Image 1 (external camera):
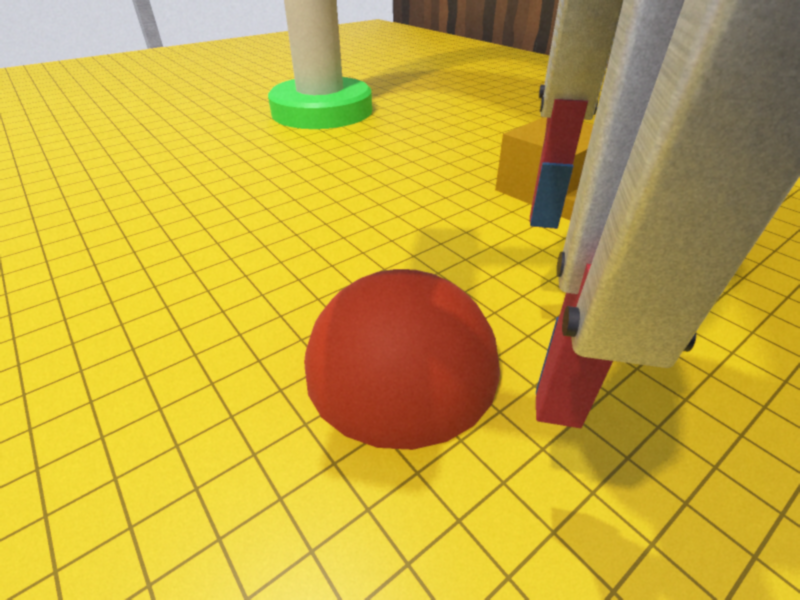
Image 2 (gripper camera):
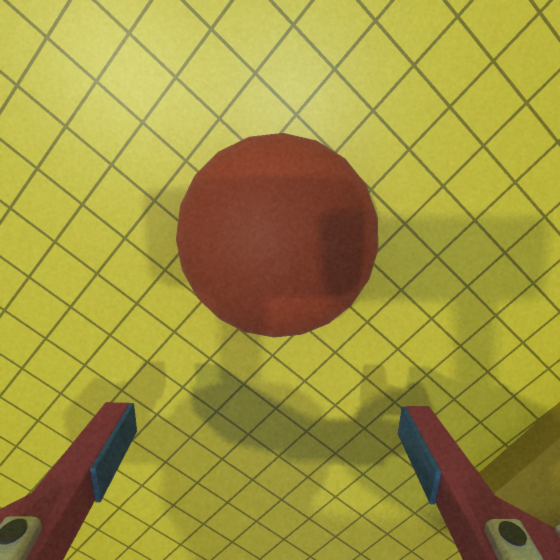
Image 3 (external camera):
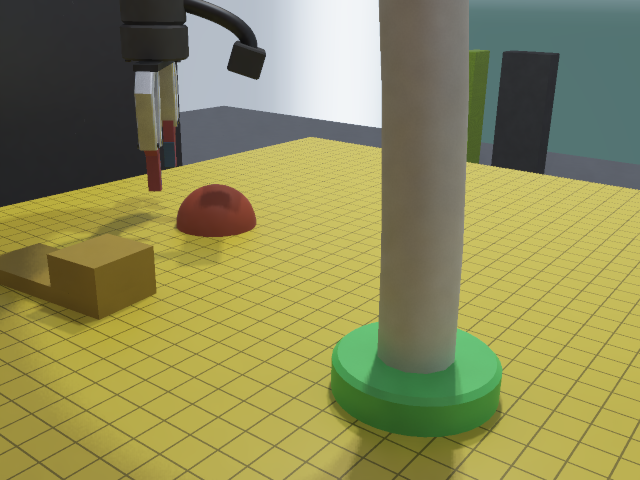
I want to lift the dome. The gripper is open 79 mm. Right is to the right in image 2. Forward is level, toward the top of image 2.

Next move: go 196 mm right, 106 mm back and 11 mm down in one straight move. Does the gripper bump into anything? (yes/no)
no
